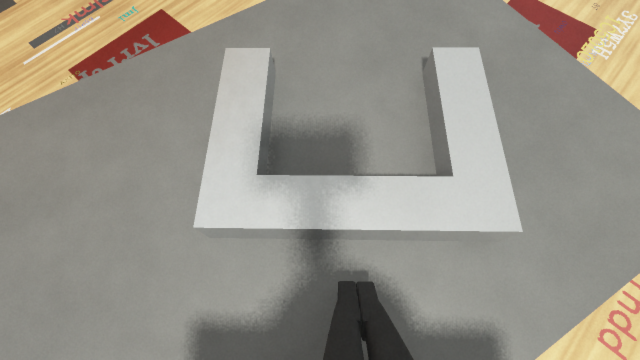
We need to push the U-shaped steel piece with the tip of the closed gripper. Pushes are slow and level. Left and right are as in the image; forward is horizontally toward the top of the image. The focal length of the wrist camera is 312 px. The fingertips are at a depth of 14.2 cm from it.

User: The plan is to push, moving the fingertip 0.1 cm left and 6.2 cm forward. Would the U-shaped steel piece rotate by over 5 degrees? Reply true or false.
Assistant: false
